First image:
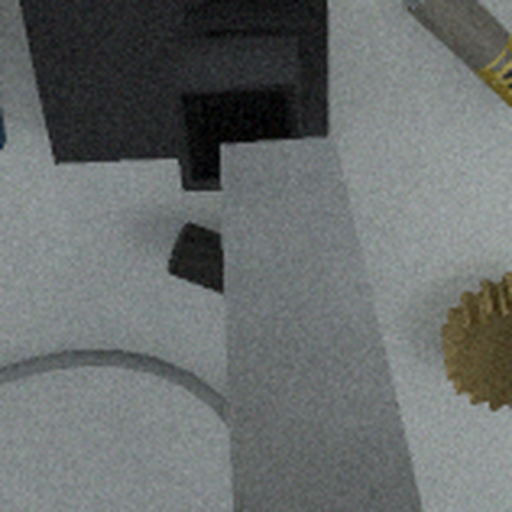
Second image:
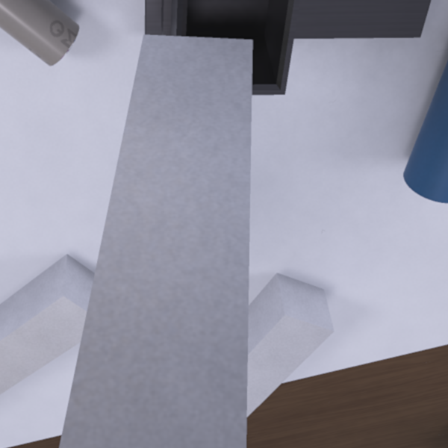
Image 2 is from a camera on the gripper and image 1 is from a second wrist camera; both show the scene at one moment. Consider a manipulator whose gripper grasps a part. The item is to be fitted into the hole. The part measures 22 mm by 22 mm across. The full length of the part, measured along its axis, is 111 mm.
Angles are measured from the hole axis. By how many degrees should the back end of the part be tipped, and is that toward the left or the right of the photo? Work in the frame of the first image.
6.1°, toward the left.
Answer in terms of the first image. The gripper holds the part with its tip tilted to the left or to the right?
The tip is tilted to the left.
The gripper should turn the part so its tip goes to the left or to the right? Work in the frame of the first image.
So the tip goes to the right.
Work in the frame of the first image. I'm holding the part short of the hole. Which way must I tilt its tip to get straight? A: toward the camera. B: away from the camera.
A
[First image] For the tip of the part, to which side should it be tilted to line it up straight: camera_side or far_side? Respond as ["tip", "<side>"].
["tip", "camera_side"]
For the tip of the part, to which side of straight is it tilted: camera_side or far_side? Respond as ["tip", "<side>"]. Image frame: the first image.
["tip", "far_side"]
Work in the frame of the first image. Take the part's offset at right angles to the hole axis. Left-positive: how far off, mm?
-10.1 mm
